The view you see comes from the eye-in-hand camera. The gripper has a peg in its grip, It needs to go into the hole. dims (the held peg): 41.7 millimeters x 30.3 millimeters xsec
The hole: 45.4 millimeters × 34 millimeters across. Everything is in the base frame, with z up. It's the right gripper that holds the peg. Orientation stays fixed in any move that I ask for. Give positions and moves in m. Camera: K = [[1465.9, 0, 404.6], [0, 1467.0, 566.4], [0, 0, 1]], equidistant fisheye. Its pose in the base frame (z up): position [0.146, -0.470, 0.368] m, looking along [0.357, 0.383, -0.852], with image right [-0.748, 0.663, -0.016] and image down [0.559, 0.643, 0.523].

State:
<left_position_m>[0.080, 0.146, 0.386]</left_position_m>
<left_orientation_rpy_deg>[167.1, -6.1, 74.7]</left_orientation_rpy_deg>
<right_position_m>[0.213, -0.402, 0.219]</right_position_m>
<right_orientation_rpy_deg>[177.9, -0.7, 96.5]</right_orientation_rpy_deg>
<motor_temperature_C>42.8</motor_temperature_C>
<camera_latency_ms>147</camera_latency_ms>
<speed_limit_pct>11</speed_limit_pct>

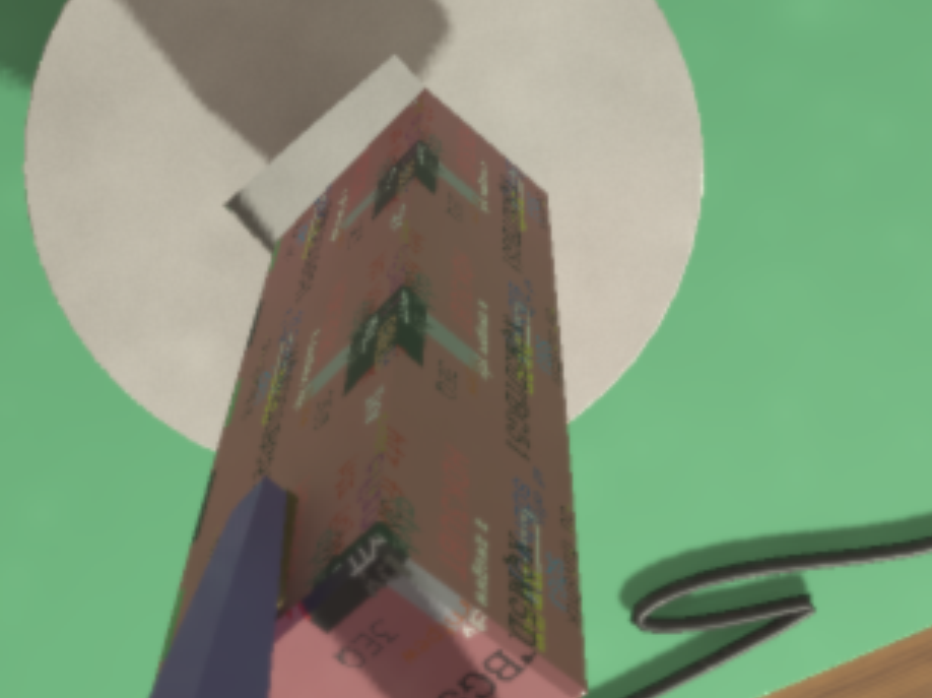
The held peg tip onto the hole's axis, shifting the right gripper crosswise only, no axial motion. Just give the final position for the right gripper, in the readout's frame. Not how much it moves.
[0.220, -0.408, 0.219]
